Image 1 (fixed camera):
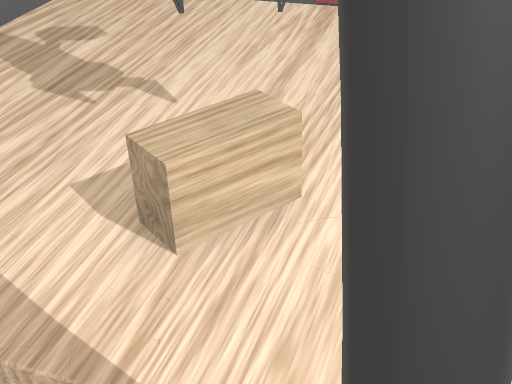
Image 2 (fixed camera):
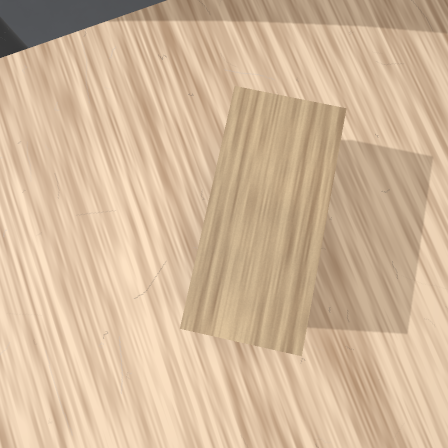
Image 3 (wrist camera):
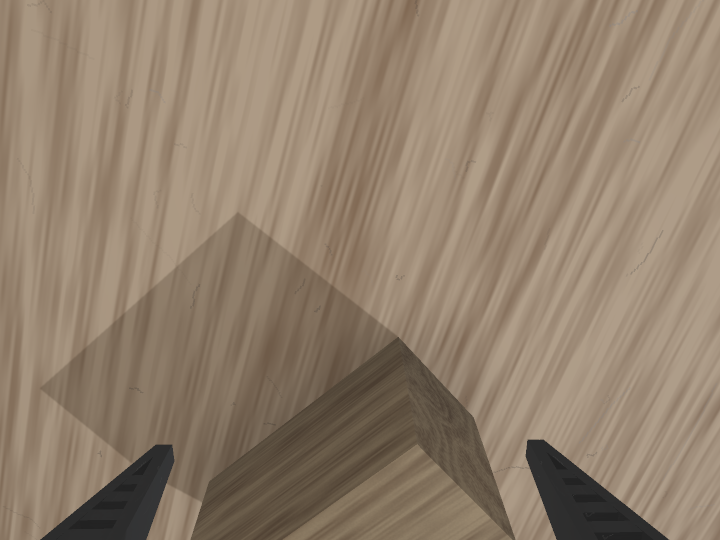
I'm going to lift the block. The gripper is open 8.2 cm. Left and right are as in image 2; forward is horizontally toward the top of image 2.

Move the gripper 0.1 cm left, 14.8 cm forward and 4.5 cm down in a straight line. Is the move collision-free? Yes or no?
Yes
